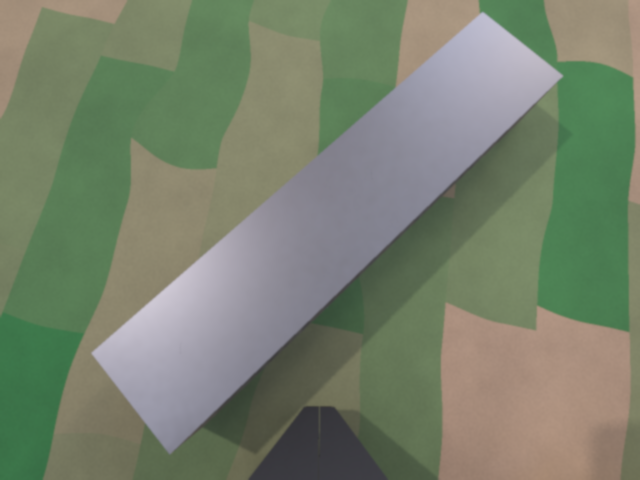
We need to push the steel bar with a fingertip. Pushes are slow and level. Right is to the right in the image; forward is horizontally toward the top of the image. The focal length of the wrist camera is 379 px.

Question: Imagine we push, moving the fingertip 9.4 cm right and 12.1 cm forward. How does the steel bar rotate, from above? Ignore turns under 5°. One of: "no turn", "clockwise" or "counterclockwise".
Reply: no turn

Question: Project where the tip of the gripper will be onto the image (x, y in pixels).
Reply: (559, 76)
